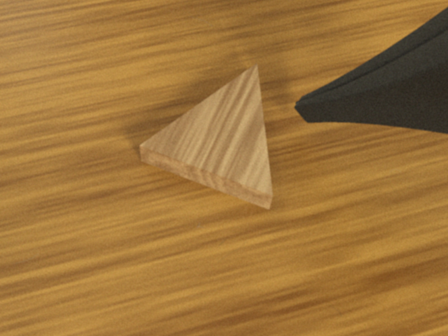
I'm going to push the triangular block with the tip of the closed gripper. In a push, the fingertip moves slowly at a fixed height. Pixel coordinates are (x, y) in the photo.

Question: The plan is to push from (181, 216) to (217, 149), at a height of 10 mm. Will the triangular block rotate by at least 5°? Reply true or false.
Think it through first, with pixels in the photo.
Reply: In the photo, it goes mostly up.
The center of mass is at (222, 139).
The push's line passes through the center of mass.
Pushing up, through the center of mass, slides it with almost no turn.
Answer: false
